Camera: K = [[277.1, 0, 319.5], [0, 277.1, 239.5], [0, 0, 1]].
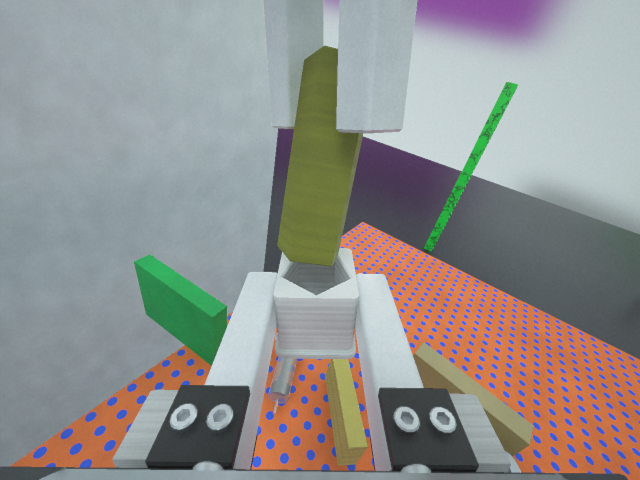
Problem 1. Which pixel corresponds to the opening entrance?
(316, 269)
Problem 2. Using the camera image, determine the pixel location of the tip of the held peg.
(308, 254)
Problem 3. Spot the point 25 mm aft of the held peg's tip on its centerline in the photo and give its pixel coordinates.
(319, 194)
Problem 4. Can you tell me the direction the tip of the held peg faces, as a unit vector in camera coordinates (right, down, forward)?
[-0.18, 0.95, 0.26]
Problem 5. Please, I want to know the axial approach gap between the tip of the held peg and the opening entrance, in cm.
0.51
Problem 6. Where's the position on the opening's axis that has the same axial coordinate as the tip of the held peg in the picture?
(317, 259)
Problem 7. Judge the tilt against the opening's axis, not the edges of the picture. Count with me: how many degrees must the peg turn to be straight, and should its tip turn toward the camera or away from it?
16 degrees, away from the camera.
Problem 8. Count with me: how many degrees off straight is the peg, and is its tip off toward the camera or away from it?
16 degrees, toward the camera.
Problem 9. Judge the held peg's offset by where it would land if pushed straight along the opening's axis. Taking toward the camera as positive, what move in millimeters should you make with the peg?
3.6 mm
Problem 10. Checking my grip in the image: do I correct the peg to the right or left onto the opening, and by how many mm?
Right, 3.4 mm
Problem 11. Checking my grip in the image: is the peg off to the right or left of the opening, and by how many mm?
Left, 3.4 mm
